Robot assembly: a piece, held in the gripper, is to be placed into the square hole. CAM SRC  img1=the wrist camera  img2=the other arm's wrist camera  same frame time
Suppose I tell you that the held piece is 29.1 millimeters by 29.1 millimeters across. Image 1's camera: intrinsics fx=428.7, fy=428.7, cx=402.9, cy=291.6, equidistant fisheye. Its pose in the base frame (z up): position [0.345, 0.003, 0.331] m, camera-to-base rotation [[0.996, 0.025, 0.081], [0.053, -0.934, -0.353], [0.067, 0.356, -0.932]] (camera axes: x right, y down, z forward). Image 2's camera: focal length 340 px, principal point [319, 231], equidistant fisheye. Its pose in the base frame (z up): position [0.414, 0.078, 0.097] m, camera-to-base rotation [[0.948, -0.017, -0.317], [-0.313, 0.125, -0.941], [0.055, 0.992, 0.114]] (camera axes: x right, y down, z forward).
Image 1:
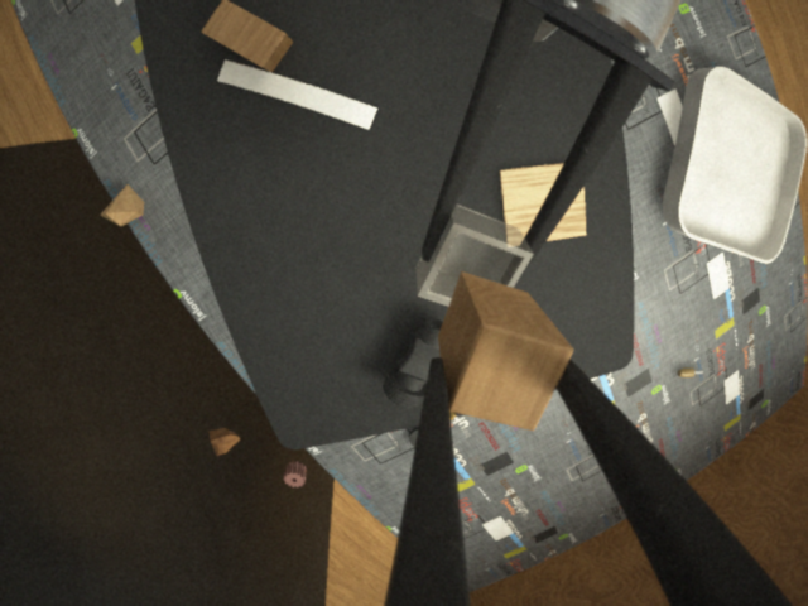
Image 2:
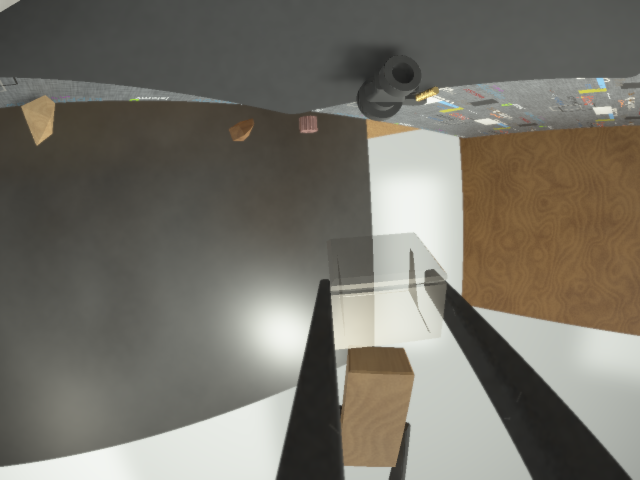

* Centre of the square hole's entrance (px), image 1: [475, 275]
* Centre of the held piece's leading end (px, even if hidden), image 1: [482, 314]
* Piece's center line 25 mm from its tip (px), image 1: [492, 337]
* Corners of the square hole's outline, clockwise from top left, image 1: [458, 234], [521, 258], [489, 312], [429, 292]
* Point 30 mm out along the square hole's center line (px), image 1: [486, 314]
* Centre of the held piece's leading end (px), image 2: [379, 358]
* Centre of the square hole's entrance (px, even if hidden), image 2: [380, 314]
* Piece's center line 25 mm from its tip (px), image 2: [373, 401]
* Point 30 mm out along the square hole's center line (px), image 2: [379, 366]
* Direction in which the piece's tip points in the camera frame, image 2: [0.06, -0.99, -0.08]
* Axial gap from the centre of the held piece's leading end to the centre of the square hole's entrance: 26.6 mm
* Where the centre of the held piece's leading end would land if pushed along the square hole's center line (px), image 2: [380, 311]
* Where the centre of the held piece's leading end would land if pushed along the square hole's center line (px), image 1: [473, 279]
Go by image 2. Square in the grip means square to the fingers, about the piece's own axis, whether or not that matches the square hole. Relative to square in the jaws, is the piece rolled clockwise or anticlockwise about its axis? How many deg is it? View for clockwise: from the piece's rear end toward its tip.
Clockwise, 23°
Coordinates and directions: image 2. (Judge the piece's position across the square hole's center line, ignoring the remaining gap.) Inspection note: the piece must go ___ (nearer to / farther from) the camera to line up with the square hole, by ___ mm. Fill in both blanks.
Nearer to, 2.4 mm
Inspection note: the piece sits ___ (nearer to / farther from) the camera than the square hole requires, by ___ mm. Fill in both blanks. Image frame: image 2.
Farther from, 2.4 mm
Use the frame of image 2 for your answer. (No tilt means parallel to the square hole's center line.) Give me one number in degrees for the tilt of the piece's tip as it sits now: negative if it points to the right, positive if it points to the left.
-5°
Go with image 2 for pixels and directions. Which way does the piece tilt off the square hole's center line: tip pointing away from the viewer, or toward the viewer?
Away
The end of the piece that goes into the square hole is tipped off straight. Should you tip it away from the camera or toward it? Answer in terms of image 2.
toward
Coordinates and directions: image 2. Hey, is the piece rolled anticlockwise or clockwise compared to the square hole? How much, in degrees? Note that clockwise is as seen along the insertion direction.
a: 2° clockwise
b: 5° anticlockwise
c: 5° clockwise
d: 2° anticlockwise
b
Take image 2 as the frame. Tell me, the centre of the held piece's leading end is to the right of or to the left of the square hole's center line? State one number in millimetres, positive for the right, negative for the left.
-0.2
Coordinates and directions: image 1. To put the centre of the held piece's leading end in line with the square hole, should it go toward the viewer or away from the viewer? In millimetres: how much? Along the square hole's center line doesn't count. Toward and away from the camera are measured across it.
Toward, 1.9 mm
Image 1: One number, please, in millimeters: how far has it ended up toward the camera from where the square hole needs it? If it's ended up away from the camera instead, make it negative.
-1.9 mm
